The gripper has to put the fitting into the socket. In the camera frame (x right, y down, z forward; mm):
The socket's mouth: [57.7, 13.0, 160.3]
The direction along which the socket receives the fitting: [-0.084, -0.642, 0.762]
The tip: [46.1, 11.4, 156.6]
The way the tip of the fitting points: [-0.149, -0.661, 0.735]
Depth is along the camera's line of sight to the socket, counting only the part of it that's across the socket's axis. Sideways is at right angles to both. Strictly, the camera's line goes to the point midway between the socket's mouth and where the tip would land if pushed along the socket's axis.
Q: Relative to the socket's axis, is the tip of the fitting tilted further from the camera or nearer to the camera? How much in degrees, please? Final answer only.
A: 3° nearer
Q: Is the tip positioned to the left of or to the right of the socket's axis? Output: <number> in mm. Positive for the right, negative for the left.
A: -8.6
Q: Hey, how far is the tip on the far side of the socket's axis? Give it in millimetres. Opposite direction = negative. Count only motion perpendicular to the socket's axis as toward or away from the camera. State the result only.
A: -8.8
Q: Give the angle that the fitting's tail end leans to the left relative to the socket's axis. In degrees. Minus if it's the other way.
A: -2
